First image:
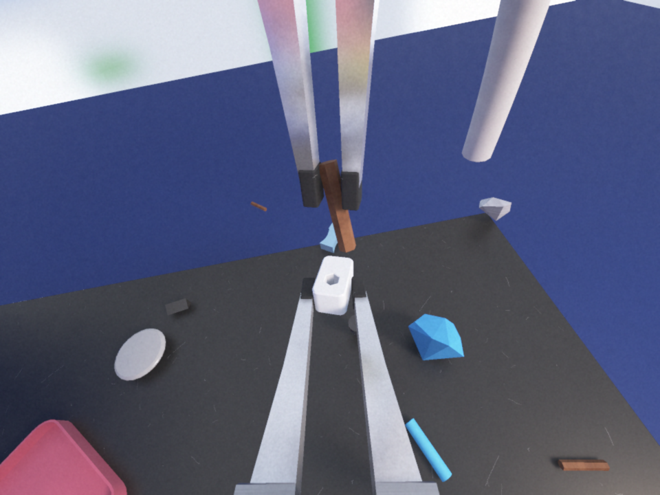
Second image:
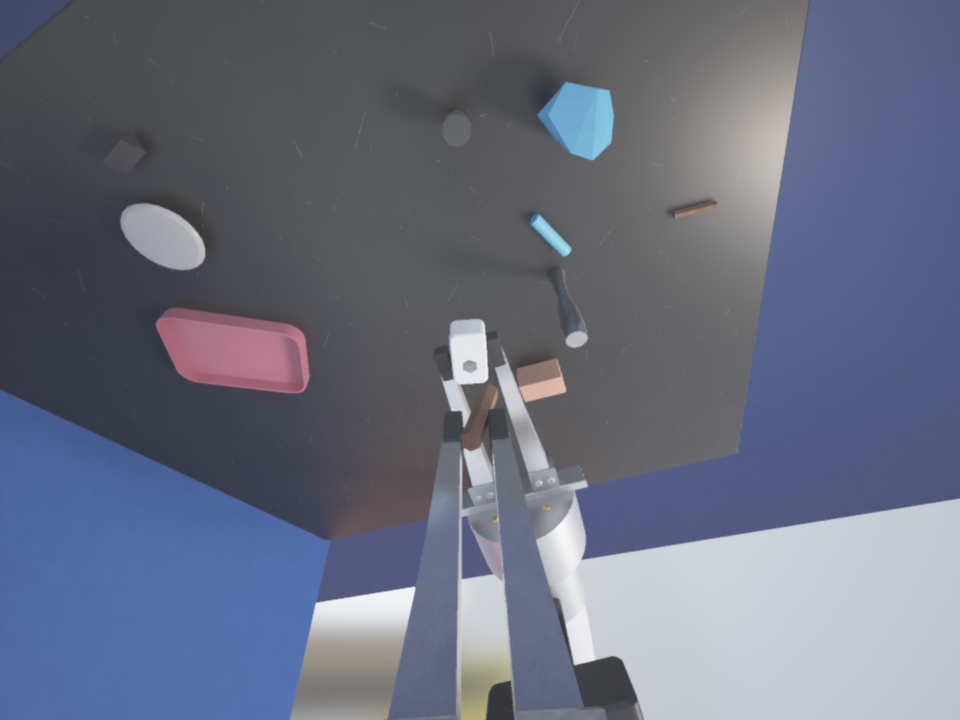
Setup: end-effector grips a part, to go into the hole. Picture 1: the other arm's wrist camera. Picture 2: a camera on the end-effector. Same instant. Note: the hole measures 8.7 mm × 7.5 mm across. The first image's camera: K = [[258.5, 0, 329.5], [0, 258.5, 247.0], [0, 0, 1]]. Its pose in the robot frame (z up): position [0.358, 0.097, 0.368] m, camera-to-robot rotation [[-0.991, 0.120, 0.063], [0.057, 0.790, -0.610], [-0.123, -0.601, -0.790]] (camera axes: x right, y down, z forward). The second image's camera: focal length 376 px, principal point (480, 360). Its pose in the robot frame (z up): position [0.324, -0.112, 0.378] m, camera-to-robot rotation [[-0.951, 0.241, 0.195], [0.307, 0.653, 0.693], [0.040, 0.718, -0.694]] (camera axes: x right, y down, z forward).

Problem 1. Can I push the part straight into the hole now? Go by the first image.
No. Tilt the part's rear end 10° right and 14° closer to the camera, pivoting on its leading end. Move the part 9.1 mm left and 1.9 mm farther from the camera. Then push it straight in.
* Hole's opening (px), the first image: (331, 279)
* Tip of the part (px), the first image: (347, 248)
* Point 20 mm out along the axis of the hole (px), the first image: (329, 251)
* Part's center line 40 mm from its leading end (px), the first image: (327, 164)
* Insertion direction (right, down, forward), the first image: [0.06, 0.77, 0.64]
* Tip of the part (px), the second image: (489, 391)
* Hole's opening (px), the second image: (469, 366)
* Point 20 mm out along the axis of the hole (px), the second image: (469, 390)
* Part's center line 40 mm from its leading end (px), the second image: (470, 440)
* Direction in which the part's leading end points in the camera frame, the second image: [0.20, -0.37, 0.91]
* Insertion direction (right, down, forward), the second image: [-0.04, -0.54, 0.84]
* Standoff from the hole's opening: 22.9 mm
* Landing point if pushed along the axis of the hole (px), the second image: (487, 365)
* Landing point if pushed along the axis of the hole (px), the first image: (348, 280)
